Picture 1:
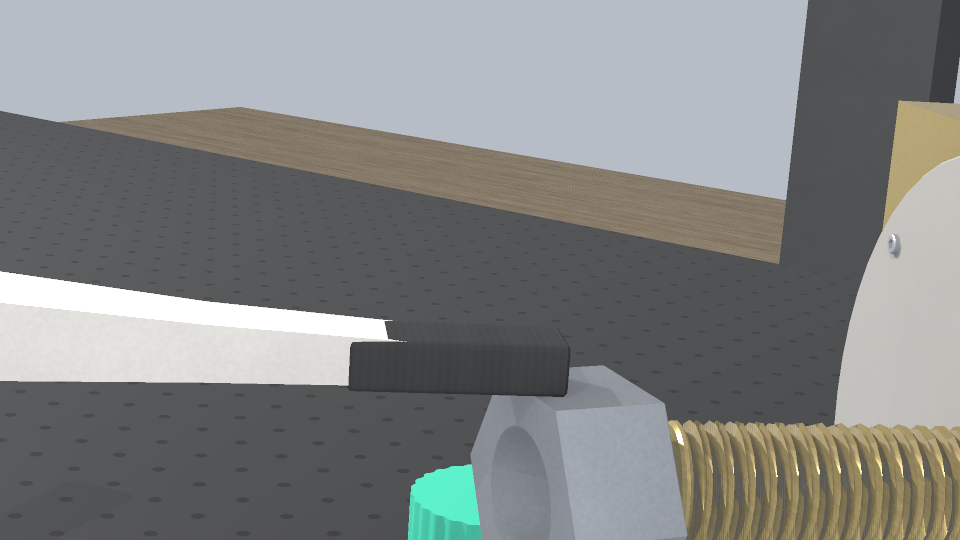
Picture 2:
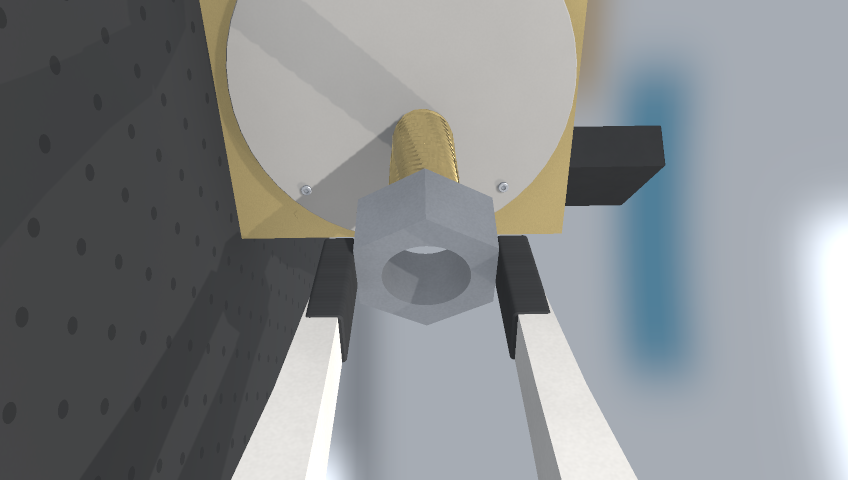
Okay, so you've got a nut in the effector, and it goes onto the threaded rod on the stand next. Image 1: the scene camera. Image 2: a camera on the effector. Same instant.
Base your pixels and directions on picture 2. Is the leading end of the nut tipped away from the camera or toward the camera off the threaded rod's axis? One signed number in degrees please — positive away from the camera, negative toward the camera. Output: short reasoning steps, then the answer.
If it were straight, the nut would be seen about 28° from end-on
It's seen about 44° from end-on
Its back end leans 44 - 28 = 16° away from the camera, so its leading end points toward the camera
Answer: -16

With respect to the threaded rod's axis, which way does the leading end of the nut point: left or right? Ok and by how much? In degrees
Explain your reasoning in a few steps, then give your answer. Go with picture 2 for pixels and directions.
Leading end at [425, 225]
20 mm back along its center line: [426, 276]
If it were straight, that would be at [426, 260]
The difference has a component of 0.6 px left
At about 3.65 px/mm, that's 0.6 / 3.65 = 0.2 mm
Its back end leans asin(0.2 / 20) = 1° that way, so its leading end points right
Answer: 1 degree right

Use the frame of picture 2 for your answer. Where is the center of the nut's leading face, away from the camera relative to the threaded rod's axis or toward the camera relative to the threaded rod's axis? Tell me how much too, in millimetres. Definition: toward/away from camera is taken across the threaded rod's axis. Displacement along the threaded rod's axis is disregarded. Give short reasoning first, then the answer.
Picture 2: leading end at [425, 225], threaded rod at [424, 207]
Picture 1: leading end at [625, 487], threaded rod at [666, 485]
Let g be the gap along the axis, d the offset away from picture 2's camera, and s the offset to the right in picture 2
s ≈ 0.1 mm
In picture 2 it looks 5.3 mm out along the axis: 0.45 g + 0.89 d = 5.3
In picture 1 it looks 7.3 mm out along the axis: 0.97 g - 0.23 d - 0.08 s = 7.3
Solving: g = 8.0 mm, d = 1.9 mm
Answer: 1.9 mm away
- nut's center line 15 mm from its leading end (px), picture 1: [548, 495]
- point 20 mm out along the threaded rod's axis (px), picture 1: [556, 483]
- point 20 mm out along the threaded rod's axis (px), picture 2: [425, 239]
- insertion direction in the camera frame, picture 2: [-0.01, -0.49, 0.87]
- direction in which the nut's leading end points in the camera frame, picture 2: [-0.01, -0.71, 0.70]
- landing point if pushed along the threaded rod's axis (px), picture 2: [425, 213]
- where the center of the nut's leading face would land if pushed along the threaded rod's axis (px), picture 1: [669, 488]

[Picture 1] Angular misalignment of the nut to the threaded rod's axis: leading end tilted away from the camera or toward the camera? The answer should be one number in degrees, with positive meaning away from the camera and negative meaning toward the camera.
15

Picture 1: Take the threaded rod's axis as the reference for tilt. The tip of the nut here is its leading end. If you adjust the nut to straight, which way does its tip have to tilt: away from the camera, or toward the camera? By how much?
Toward the camera, 15 degrees
